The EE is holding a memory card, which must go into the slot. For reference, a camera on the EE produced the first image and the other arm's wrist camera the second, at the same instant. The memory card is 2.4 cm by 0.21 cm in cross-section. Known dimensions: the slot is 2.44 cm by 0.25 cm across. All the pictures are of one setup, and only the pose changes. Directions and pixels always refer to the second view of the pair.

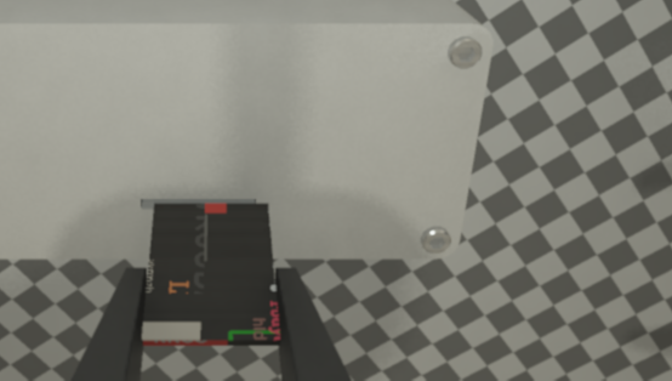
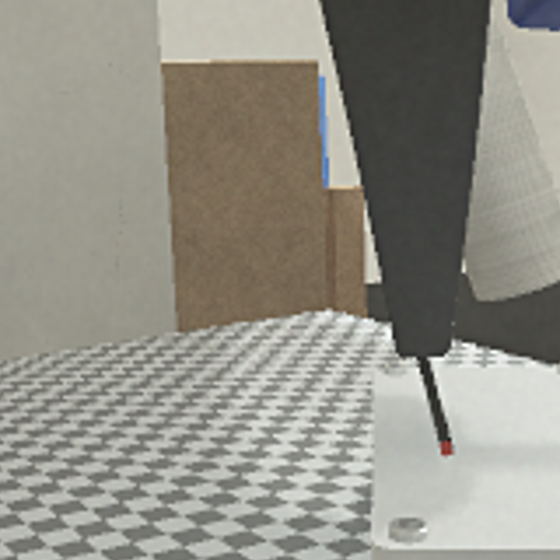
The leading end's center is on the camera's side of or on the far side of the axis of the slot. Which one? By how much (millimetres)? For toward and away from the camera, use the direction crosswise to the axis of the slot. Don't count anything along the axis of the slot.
2.7 mm to the camera's side

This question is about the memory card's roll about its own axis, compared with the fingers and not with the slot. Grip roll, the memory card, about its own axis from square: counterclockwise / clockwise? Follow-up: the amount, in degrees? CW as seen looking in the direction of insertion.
0.0 degrees
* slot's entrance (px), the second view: (443, 434)
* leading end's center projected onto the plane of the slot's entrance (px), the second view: (443, 438)
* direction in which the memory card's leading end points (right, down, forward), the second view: [0.30, 0.92, 0.23]

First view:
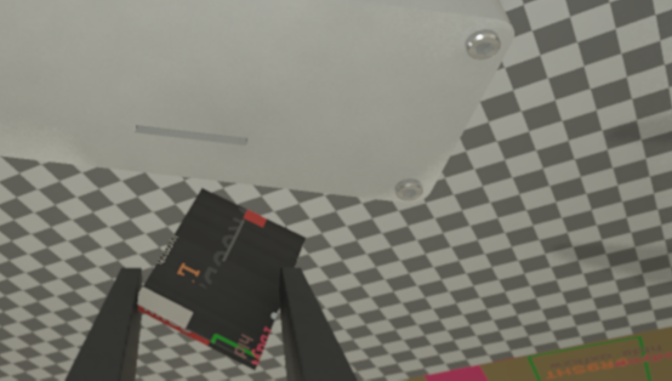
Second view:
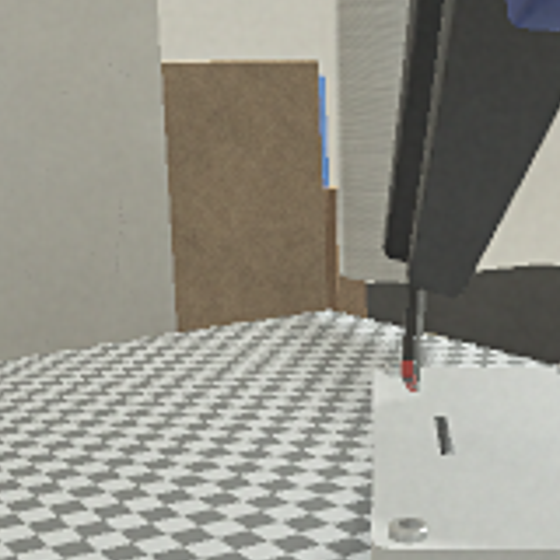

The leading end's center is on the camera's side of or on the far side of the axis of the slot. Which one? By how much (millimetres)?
14.9 mm to the camera's side

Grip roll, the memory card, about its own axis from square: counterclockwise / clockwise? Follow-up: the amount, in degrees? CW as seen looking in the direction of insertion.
14.6 degrees clockwise
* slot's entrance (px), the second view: (443, 434)
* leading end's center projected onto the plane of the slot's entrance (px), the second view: (409, 458)
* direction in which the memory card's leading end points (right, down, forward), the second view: [-0.10, 0.99, -0.03]

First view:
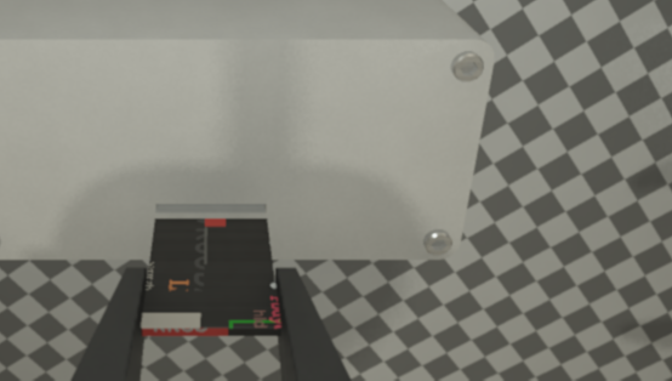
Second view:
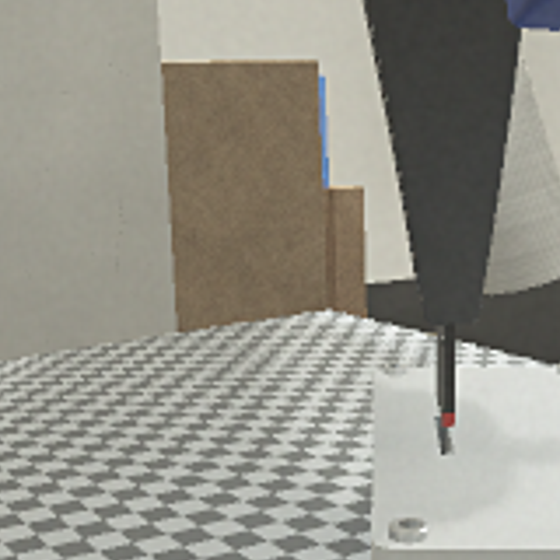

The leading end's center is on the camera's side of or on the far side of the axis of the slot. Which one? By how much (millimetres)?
0.0 mm

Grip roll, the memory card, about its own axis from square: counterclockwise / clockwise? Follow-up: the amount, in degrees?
0.0 degrees
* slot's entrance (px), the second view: (443, 434)
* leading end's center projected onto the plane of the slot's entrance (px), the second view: (443, 434)
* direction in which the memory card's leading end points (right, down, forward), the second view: [0.06, 0.96, 0.29]

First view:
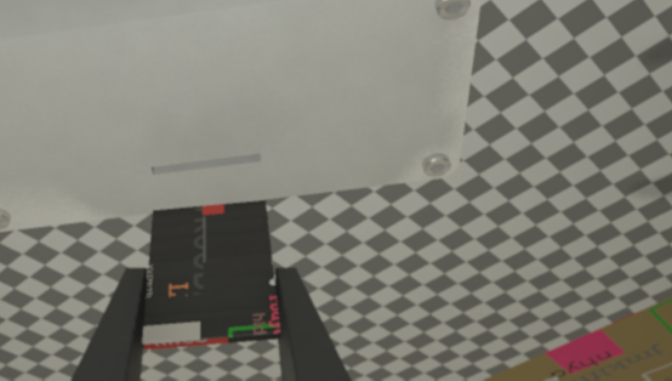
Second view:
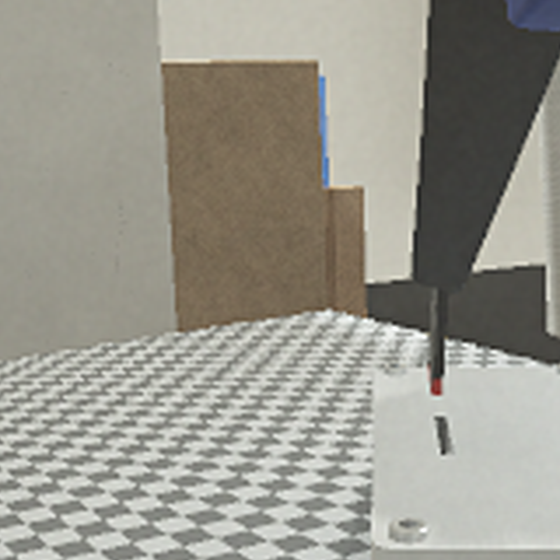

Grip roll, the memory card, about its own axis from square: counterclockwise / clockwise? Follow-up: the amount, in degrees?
6.6 degrees counterclockwise
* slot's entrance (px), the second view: (443, 434)
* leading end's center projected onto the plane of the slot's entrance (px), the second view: (433, 434)
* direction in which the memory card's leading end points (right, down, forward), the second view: [-0.01, 0.96, 0.29]
